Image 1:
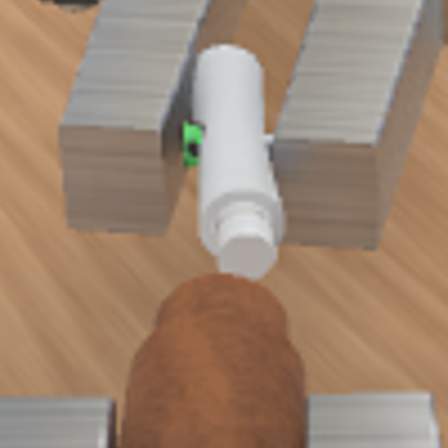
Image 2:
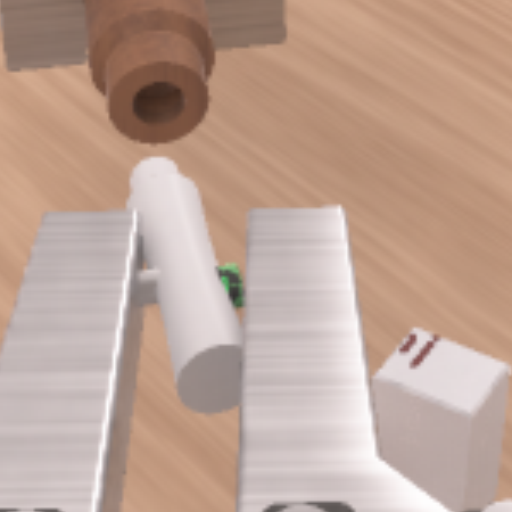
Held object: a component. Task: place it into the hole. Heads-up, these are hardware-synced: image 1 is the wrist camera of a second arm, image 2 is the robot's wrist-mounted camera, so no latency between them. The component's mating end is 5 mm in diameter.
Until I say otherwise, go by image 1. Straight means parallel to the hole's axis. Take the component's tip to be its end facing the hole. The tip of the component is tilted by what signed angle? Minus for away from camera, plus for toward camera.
-3°
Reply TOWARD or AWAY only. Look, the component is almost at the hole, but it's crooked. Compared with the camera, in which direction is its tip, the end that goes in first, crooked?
AWAY
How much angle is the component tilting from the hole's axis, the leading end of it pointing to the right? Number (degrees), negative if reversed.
6
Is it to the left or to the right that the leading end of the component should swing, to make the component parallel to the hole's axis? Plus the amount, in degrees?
Left, 6°
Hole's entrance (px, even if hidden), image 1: (222, 332)
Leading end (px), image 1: (246, 258)
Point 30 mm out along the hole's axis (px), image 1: (236, 152)
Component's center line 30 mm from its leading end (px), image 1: (224, 80)
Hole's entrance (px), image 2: (158, 103)
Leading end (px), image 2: (154, 176)
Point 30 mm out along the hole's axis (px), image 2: (187, 301)
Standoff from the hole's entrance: 11.6 mm
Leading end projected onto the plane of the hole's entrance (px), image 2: (144, 106)
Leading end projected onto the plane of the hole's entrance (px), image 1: (241, 334)
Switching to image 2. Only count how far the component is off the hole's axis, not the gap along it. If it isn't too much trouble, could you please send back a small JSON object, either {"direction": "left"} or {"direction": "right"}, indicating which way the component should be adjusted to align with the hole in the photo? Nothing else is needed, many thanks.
{"direction": "right"}
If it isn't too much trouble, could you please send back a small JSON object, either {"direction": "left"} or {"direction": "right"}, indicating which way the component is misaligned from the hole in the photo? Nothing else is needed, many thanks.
{"direction": "left"}
